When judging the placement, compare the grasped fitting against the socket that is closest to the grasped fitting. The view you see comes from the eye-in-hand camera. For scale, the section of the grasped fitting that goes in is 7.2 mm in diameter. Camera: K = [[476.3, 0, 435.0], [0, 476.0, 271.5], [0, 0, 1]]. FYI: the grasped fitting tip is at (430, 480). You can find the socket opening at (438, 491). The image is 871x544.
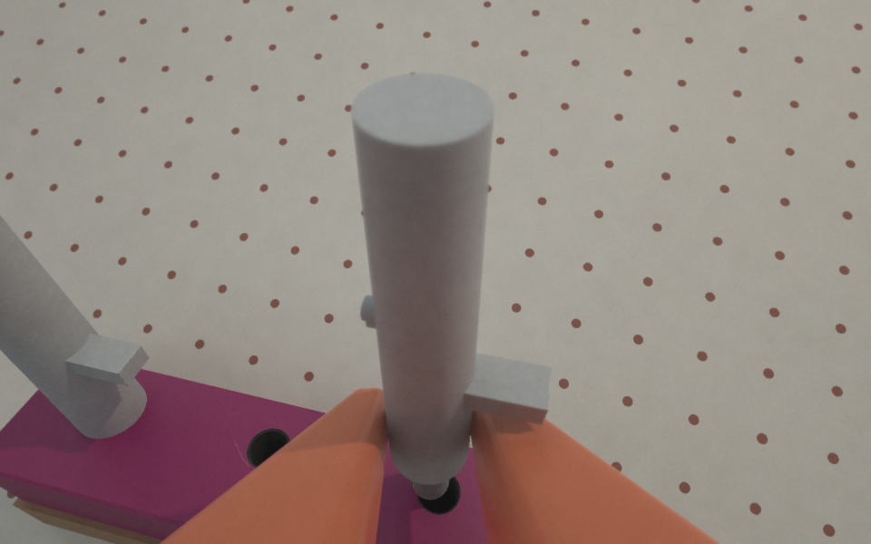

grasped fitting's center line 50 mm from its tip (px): (427, 324)
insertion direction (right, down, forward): [-0.05, 0.69, 0.72]
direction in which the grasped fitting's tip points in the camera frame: [0.00, 0.67, 0.74]
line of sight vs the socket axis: 19°
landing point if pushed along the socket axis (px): (429, 485)

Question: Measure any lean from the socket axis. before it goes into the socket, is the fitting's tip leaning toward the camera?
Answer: no

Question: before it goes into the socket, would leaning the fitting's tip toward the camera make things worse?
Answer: no

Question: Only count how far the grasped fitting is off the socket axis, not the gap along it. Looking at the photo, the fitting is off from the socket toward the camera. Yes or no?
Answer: No

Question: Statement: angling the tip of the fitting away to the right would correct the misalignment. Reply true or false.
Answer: false

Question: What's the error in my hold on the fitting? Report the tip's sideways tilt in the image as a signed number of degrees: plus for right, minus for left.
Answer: 3°
